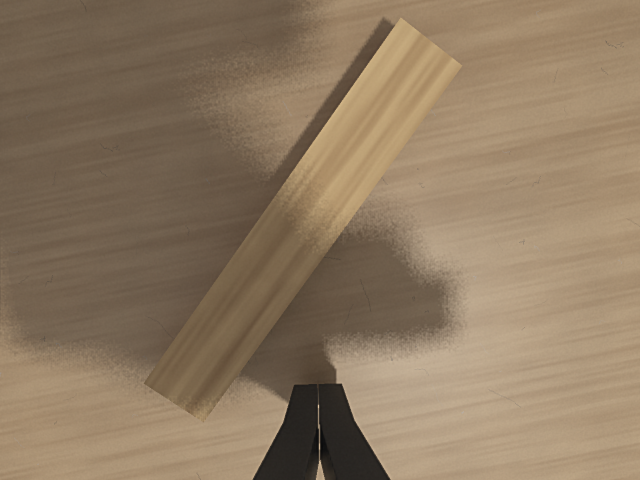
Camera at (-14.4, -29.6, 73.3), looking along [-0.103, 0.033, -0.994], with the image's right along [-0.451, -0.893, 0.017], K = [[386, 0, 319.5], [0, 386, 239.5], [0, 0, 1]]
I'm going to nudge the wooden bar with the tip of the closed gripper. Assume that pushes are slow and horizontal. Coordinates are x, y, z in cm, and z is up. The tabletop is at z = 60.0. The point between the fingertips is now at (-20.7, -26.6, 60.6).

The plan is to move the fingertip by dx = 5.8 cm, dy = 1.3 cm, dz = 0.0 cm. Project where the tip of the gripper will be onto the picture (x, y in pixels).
(204, 269)

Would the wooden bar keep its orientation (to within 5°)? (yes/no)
no
